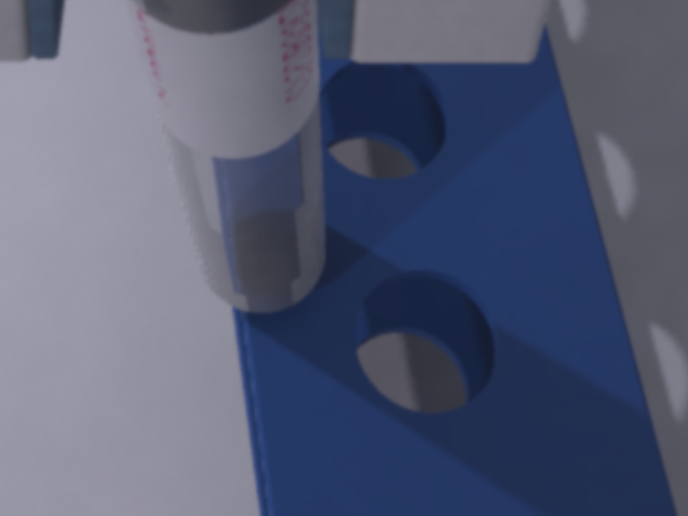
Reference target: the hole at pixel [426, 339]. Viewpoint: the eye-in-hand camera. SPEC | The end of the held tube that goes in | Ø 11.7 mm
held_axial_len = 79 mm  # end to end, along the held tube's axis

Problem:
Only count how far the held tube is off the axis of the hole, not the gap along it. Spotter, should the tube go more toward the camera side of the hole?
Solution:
Yes

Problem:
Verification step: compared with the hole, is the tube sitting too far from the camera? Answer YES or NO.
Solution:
YES

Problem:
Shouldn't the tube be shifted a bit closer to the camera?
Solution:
Yes

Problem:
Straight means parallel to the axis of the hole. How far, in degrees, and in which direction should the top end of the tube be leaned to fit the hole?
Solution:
3.7° to the right

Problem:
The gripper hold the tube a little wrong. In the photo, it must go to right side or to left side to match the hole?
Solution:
Right side

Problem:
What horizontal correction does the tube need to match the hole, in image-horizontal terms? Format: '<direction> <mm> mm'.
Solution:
right 16 mm
